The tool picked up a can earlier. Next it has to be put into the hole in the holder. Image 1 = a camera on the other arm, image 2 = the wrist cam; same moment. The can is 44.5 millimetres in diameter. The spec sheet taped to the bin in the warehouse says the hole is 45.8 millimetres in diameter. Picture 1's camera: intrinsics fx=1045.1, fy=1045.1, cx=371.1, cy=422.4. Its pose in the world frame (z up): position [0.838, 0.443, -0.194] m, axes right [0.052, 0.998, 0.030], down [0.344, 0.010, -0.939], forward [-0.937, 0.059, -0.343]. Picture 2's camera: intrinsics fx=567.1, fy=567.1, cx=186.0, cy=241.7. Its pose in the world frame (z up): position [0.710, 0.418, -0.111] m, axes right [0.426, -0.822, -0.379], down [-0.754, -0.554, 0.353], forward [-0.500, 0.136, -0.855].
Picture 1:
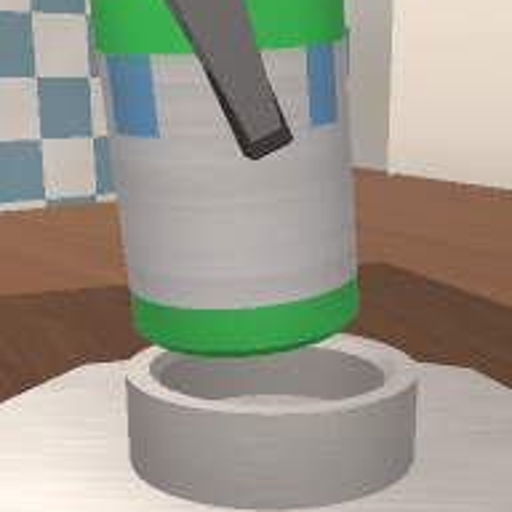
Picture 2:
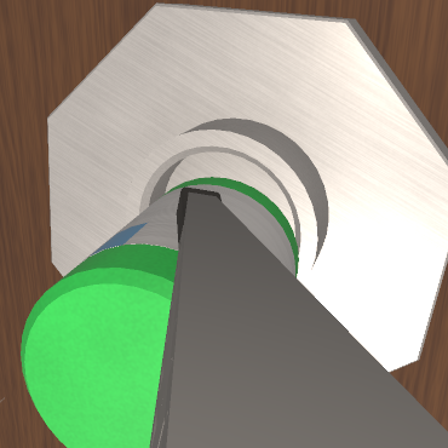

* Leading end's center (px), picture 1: [248, 321]
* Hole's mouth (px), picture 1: [273, 365]
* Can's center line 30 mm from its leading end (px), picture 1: [234, 171]
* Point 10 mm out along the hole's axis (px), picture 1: [273, 317]
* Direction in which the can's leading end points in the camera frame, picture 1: [0.04, 0.91, 0.41]
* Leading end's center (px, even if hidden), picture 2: [218, 253]
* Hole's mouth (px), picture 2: [215, 230]
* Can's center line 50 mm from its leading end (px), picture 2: [158, 344]
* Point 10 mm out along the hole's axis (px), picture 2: [203, 243]
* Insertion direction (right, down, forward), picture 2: [0.38, -0.35, 0.86]
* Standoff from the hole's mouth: 8.8 mm
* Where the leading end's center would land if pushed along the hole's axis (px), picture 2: [228, 242]
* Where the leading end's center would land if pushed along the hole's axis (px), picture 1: [249, 364]

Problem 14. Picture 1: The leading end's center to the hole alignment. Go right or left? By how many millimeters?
Right, 4.9 mm

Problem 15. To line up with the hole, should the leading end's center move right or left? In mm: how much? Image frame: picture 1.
Right, 4.9 mm

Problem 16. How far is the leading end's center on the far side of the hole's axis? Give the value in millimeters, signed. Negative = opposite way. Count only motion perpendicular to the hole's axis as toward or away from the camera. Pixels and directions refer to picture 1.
1.0

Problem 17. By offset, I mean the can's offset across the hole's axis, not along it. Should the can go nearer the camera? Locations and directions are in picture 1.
Yes

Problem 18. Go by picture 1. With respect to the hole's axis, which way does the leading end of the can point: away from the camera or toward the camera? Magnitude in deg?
Away, 4 degrees

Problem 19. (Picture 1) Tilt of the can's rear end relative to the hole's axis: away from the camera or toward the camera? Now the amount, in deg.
Toward, 4 degrees

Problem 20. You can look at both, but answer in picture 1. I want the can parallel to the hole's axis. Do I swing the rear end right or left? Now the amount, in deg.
Right, 4 degrees

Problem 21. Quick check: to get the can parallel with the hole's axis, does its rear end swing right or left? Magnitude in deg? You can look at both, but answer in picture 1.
Right, 4 degrees

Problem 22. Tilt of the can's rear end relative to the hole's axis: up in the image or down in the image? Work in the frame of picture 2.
Up
